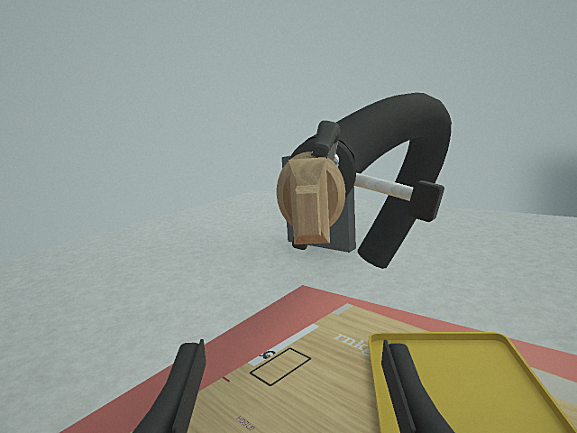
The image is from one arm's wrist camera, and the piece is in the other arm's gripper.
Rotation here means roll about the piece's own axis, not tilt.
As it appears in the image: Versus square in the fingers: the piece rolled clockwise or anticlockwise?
anticlockwise
